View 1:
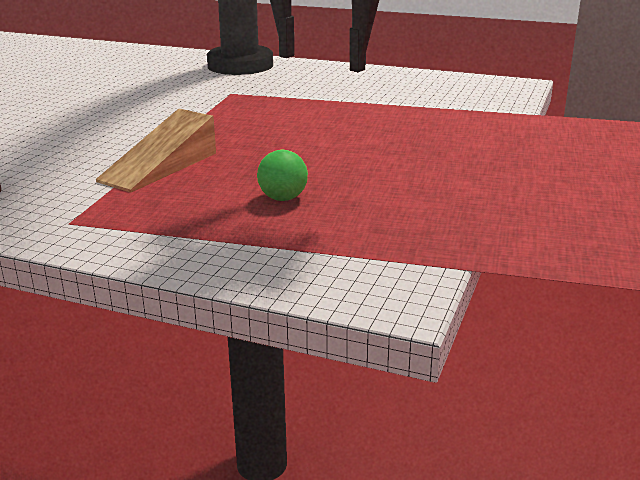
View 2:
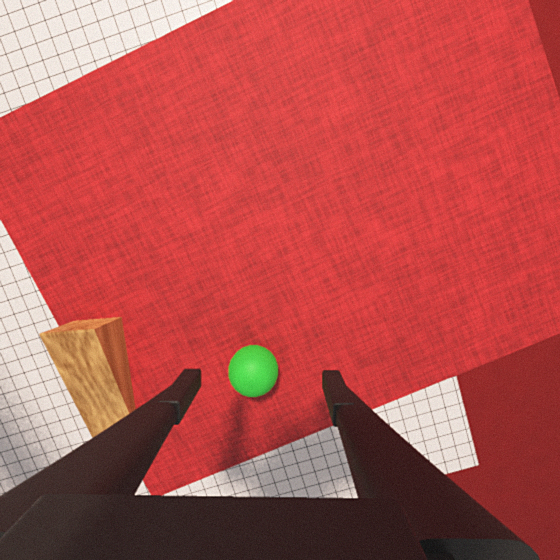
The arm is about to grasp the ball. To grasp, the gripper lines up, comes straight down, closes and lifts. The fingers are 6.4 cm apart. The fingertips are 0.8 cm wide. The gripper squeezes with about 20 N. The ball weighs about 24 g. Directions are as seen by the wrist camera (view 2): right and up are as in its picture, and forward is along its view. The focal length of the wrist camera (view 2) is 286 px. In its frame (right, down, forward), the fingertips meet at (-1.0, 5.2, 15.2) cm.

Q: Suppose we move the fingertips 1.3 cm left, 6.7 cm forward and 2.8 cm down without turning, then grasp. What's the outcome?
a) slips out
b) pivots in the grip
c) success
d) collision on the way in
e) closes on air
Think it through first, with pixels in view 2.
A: Open fingertips: (209, 384) and (292, 385)
Their height above the table: 4.8 cm
Way in: clear.
Between the pads: nothing. They close 0.6 cm short of it.
Answer: e

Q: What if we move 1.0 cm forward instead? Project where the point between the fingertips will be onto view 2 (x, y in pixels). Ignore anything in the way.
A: (262, 372)

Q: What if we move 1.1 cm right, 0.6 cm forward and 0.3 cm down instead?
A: (281, 380)

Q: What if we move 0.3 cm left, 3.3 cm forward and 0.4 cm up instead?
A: (259, 355)

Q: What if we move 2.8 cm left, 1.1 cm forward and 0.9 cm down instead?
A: (214, 387)
